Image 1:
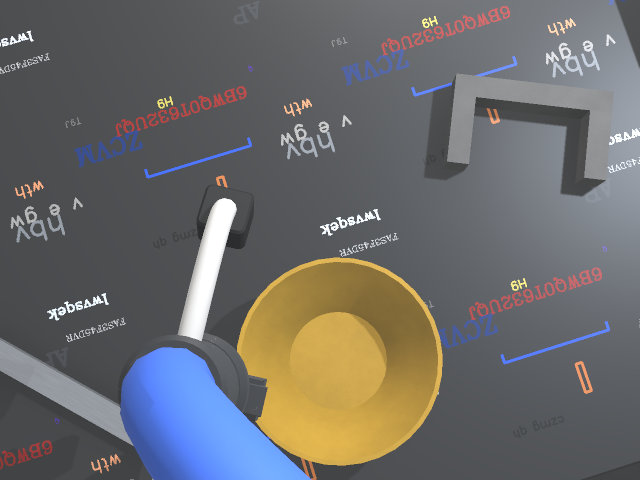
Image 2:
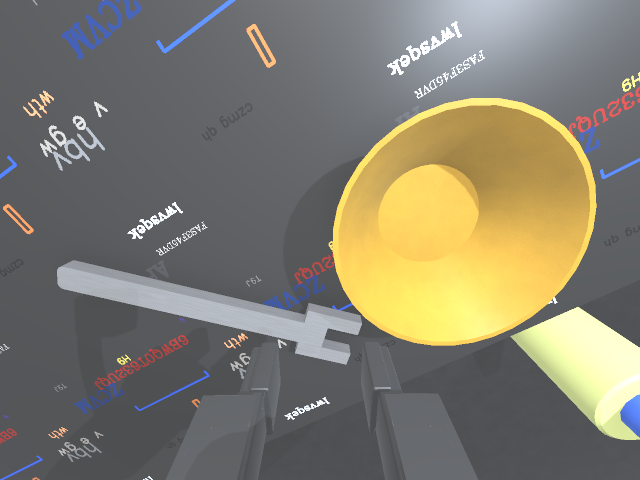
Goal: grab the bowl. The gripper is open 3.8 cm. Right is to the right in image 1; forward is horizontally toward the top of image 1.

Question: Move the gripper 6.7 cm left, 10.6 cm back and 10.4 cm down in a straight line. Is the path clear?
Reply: Yes.
